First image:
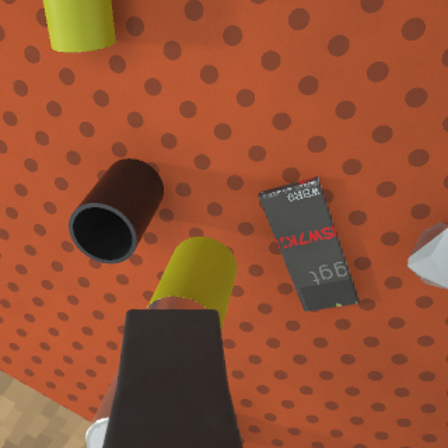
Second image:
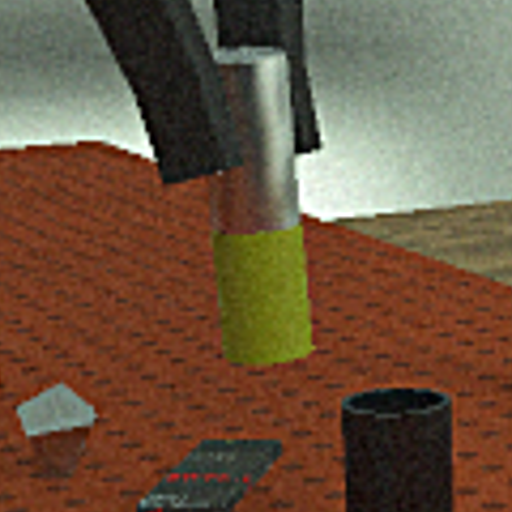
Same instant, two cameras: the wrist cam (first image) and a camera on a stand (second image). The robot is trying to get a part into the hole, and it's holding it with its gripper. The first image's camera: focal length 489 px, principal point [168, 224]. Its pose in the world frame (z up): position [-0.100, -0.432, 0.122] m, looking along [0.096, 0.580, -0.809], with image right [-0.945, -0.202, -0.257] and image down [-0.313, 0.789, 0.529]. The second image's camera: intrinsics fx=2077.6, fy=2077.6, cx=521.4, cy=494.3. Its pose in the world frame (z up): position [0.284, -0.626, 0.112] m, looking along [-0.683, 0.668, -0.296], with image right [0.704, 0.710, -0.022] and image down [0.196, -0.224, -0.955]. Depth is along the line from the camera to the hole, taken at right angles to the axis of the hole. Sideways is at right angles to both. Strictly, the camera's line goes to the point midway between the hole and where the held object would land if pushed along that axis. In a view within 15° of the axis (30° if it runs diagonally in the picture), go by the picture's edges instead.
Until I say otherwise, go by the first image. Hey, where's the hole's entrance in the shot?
[102, 234]

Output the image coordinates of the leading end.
[204, 264]

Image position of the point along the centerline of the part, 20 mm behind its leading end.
[190, 302]

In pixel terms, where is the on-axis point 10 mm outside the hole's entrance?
[91, 251]

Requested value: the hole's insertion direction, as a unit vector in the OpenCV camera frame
[0.26, -0.53, 0.81]

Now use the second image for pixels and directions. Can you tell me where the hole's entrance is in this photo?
[396, 400]

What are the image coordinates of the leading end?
[268, 353]

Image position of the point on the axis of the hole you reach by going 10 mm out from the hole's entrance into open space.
[394, 358]

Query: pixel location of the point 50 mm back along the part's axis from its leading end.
[247, 142]

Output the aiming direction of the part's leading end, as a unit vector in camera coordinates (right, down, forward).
[0.05, 0.94, 0.35]

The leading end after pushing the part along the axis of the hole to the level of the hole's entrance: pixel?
[270, 381]

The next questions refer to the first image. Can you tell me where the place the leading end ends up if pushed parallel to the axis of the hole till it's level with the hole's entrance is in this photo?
[208, 252]

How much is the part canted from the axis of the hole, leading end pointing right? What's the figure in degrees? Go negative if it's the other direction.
+2

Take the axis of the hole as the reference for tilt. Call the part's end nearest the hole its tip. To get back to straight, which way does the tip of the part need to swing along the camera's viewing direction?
Toward the camera

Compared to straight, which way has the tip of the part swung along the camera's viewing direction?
Away from the camera

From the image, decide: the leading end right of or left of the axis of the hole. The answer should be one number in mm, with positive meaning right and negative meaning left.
+35

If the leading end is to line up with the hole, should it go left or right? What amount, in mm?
Left, 35 mm
